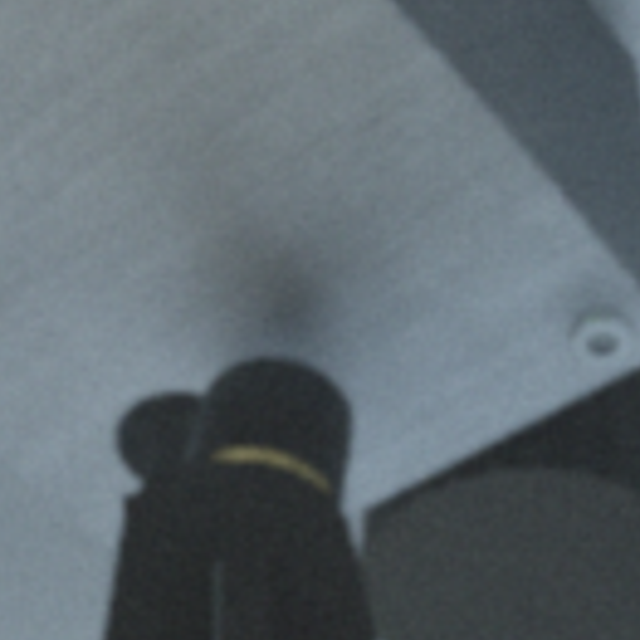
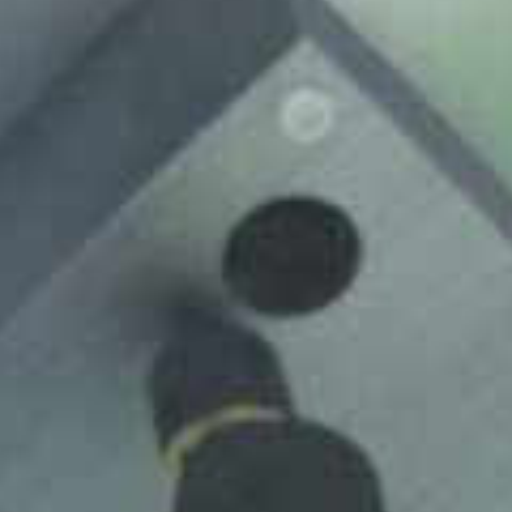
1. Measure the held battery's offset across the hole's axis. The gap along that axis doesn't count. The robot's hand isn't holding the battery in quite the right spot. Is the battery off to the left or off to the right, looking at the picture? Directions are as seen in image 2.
It's off to the left.

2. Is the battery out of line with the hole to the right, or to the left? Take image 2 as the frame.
left

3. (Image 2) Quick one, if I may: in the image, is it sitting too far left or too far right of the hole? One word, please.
left

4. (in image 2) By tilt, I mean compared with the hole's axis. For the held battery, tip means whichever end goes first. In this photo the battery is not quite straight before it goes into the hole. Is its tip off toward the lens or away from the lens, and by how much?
Toward the lens, 5°

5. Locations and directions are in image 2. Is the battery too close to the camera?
No.
